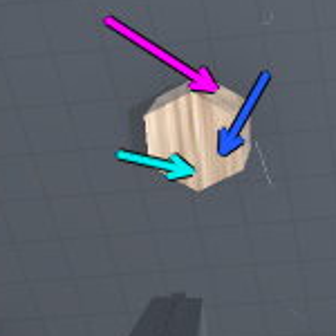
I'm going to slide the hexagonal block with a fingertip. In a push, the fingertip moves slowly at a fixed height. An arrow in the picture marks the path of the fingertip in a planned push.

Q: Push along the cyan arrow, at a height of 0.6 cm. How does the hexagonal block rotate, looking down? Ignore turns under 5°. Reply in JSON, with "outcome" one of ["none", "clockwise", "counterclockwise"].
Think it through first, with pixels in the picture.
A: The push goes from (120, 154) to (189, 171).
In the picture, it goes mostly right.
The center of mass is at (199, 133). Projected to the push's height, it's at (201, 129).
The push's line passes below the center of mass.
Pushing right, below the center of mass, turns it counterclockwise.
Answer: {"outcome": "counterclockwise"}
